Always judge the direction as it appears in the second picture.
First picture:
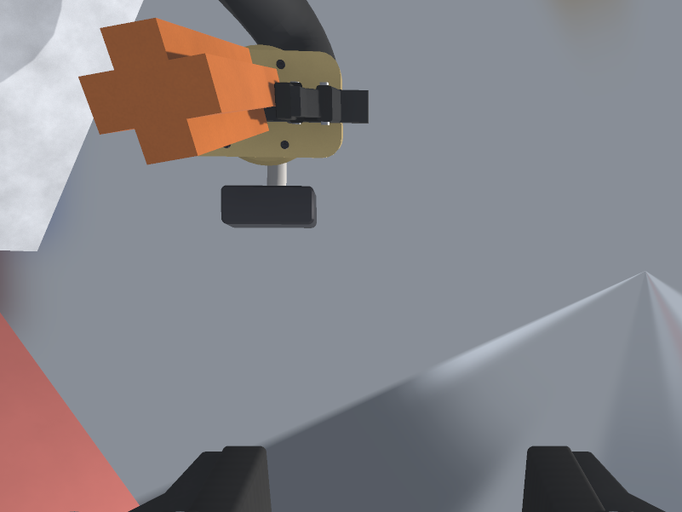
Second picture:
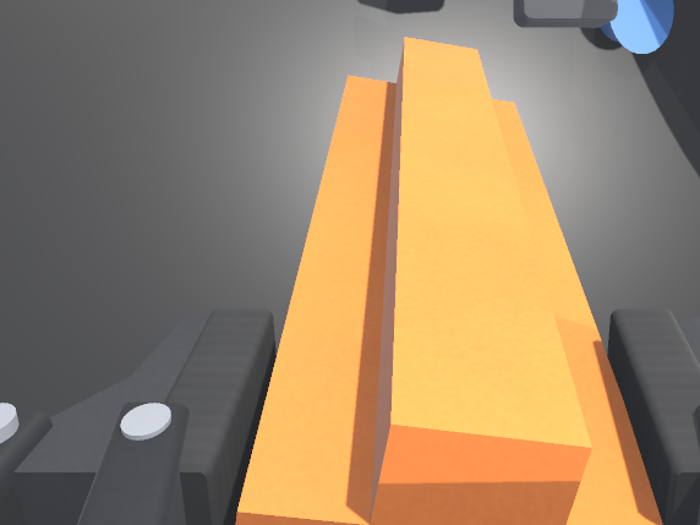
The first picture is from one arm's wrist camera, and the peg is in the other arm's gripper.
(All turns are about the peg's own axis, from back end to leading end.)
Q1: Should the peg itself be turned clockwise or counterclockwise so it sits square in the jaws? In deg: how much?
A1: Counterclockwise, 11 degrees
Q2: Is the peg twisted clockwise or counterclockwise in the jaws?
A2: Clockwise
